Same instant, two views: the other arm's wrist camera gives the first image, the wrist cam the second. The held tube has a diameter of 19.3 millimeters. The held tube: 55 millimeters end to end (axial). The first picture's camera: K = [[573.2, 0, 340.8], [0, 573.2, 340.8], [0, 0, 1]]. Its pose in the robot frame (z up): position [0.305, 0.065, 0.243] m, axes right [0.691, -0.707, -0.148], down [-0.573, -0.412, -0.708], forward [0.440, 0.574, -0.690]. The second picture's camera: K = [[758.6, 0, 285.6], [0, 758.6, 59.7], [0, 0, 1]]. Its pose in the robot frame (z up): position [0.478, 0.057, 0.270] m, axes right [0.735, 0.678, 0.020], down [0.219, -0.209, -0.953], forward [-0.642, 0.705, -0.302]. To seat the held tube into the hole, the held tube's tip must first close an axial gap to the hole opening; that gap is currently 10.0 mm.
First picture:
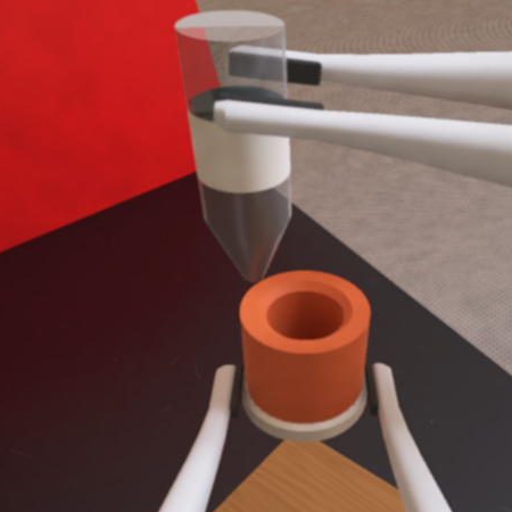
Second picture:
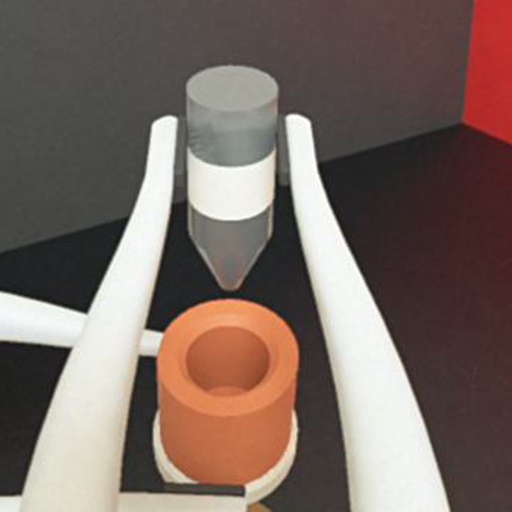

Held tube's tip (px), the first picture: (253,275)
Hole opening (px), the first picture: (305,308)
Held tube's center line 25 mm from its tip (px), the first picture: (245,181)
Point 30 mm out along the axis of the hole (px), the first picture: (306,203)
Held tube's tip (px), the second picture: (229,283)
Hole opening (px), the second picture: (228,353)
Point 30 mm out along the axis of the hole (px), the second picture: (231,258)
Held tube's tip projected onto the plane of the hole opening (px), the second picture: (229,311)
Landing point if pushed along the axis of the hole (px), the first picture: (255,307)
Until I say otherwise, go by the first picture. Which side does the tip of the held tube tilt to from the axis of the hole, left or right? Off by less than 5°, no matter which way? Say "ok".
ok
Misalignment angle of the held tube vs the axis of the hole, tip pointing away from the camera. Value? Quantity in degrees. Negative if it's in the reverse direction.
1
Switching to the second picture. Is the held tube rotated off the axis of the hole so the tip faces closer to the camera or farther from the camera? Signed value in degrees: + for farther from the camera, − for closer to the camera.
-1
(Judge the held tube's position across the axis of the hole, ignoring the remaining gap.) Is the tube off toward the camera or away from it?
away
